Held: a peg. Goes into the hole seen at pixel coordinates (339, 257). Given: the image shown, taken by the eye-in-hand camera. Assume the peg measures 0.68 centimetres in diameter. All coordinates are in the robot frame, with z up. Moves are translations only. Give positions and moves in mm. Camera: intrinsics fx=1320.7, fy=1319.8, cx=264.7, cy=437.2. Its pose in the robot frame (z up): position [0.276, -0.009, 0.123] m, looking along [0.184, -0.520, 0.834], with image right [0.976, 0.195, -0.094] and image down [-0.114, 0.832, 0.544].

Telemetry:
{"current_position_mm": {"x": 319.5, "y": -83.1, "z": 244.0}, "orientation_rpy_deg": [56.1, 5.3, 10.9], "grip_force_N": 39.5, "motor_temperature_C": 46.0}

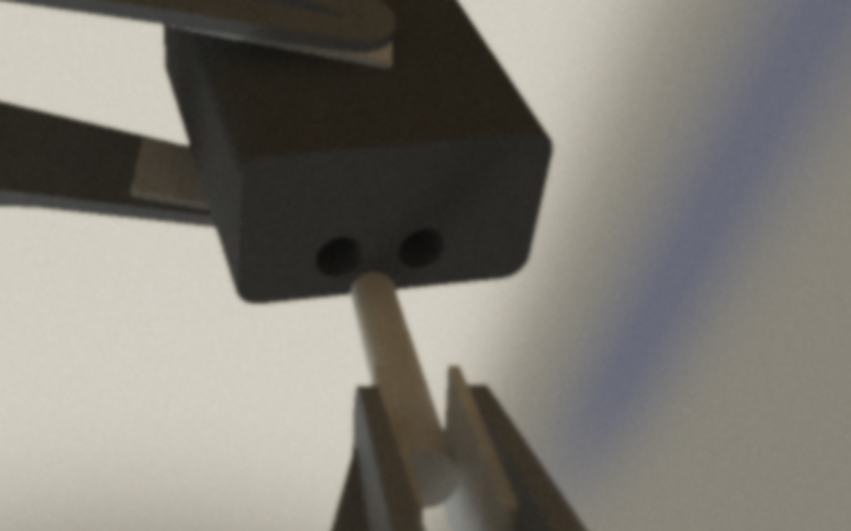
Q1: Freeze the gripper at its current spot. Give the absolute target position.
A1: {"x": 319.5, "y": -83.1, "z": 244.0}
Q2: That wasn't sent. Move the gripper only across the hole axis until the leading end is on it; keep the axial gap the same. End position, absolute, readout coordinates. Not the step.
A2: {"x": 314.2, "y": -84.4, "z": 238.3}
